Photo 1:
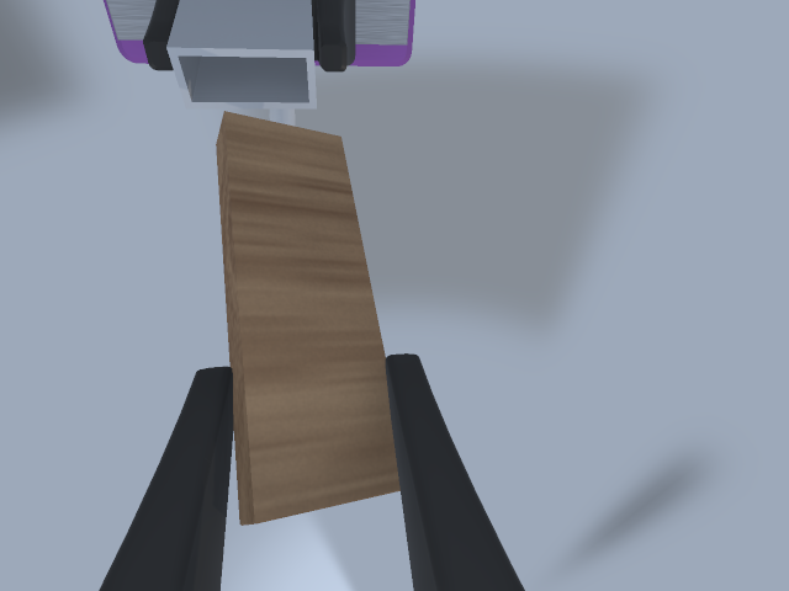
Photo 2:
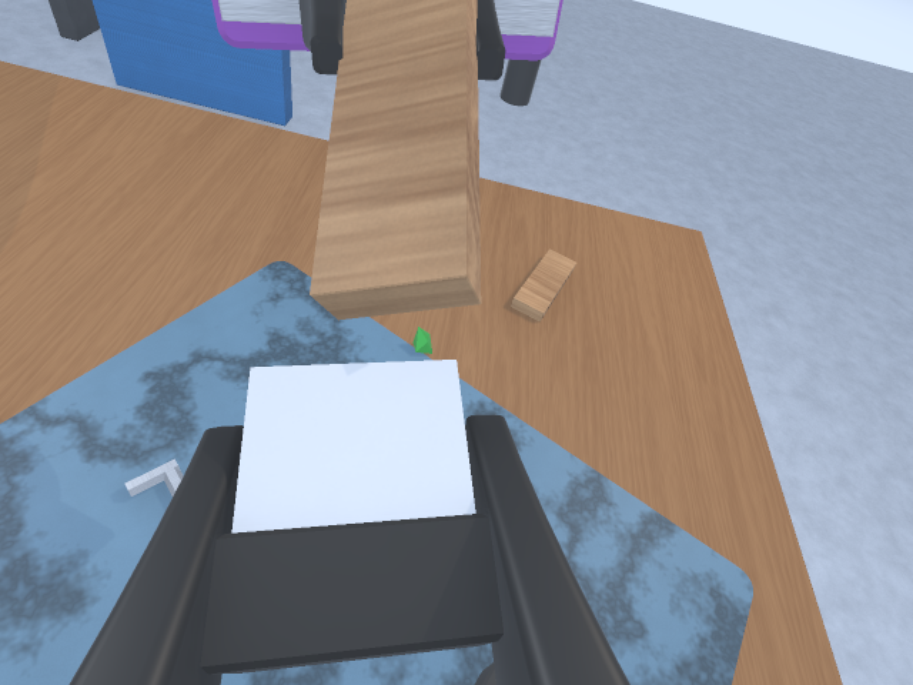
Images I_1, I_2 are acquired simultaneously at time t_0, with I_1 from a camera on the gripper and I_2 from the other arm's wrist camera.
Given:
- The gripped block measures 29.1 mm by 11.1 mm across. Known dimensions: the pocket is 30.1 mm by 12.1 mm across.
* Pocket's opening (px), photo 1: (247, 80)
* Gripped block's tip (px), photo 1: (280, 139)
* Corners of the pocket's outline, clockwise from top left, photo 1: (177, 55), (306, 58), (309, 102), (191, 102)
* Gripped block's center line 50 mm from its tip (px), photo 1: (304, 322)
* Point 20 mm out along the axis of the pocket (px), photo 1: (243, 130)
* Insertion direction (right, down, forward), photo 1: [-0.12, -0.83, 0.55]
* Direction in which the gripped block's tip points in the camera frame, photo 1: [-0.19, -0.90, 0.38]
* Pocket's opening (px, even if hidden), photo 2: (358, 385)
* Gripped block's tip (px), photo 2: (396, 300)
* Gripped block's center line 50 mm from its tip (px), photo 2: (407, 94)
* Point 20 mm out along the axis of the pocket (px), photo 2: (357, 295)
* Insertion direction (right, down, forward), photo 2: [0.10, 0.85, -0.52]
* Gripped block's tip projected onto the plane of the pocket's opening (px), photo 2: (400, 361)
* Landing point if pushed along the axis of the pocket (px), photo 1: (280, 108)

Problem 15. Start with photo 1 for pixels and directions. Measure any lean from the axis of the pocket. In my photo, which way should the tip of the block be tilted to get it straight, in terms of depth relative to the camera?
Away from the camera

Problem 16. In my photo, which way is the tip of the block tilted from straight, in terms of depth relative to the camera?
Toward the camera

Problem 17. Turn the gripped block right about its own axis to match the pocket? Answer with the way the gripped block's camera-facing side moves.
No

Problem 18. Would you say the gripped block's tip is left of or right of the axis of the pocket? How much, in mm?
Right, 9 mm

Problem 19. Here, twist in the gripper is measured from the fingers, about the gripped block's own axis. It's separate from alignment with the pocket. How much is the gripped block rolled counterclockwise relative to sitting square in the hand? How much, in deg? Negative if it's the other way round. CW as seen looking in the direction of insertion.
-22

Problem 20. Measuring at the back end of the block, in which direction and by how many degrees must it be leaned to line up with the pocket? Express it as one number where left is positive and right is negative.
+7°

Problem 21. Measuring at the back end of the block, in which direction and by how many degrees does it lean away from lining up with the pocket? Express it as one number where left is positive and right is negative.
-7°

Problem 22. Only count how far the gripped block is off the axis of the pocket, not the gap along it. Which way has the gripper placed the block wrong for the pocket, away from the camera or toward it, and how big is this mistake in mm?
Away from the camera, 6 mm.

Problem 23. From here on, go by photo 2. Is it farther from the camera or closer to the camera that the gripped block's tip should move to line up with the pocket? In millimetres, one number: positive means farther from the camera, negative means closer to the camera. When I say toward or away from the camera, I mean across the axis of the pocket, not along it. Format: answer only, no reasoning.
8

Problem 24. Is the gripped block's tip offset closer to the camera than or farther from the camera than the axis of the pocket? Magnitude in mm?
Closer, 8 mm
